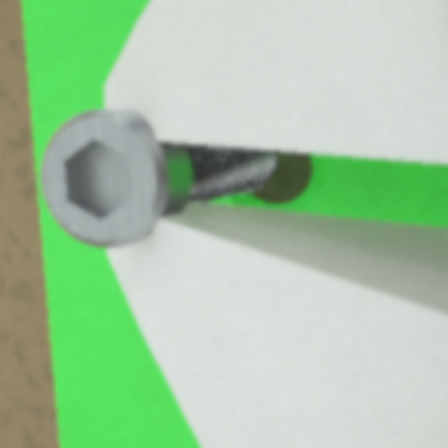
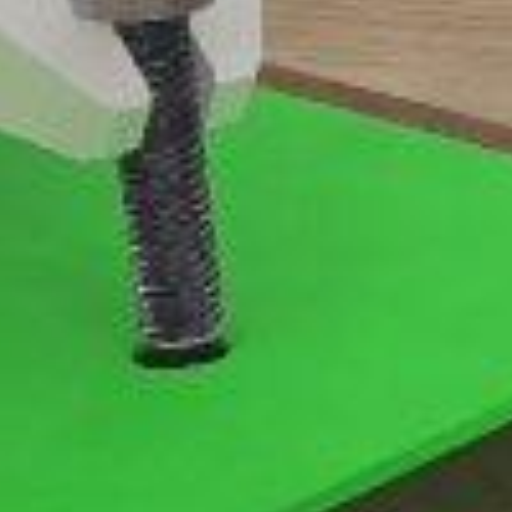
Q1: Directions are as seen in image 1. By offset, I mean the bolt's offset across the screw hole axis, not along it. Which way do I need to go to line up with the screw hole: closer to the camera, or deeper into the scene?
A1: Closer to the camera.

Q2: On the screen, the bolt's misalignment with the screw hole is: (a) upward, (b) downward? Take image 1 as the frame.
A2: (a) upward
